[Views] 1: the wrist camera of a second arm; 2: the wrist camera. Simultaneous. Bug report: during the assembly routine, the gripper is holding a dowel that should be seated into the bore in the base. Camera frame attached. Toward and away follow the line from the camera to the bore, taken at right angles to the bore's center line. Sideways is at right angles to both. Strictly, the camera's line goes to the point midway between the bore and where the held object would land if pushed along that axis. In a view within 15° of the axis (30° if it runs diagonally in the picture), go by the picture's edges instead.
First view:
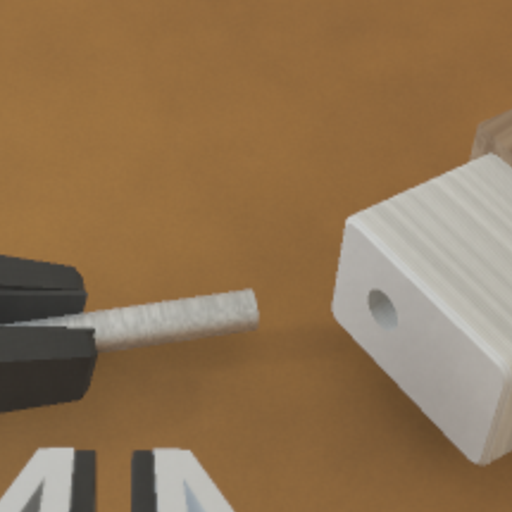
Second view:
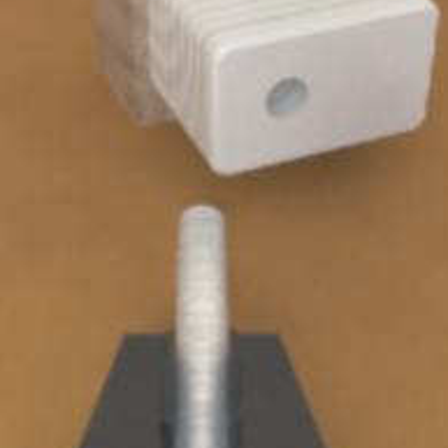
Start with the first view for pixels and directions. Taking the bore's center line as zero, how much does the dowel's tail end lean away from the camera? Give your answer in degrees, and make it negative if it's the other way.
14.6

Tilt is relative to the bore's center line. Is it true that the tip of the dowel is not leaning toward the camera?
No

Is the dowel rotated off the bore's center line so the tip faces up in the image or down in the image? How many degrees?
16.8 degrees down

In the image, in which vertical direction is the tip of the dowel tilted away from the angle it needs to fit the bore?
Down

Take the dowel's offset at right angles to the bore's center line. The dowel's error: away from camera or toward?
Away from the camera.
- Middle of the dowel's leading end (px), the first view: [253, 309]
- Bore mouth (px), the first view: [382, 310]
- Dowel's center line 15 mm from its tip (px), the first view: [170, 321]
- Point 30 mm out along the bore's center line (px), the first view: [233, 383]
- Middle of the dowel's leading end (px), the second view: [201, 223]
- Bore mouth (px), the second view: [286, 98]
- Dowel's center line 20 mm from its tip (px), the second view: [201, 312]
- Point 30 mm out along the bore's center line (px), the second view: [375, 200]
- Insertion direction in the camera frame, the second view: [-0.37, -0.57, 0.73]
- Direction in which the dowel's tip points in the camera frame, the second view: [0.00, -0.65, 0.76]
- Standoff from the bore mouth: 11 mm
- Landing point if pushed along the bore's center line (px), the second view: [176, 185]
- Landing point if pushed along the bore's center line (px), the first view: [305, 285]

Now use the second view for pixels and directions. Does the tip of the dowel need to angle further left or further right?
Further left

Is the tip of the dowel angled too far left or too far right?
Too far right
